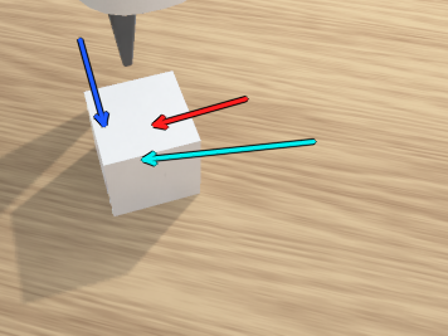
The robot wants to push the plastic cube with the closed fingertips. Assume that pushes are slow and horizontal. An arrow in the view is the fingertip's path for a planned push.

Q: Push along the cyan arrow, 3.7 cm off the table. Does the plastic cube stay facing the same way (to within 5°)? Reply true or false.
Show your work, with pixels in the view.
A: The push goes from (313, 141) to (144, 159).
In the view, it goes mostly left.
The center of mass is at (143, 143). Projected to the push's height, it's at (140, 121).
The push's line passes below the center of mass.
Pushing left, below the center of mass, turns it clockwise.
Answer: false
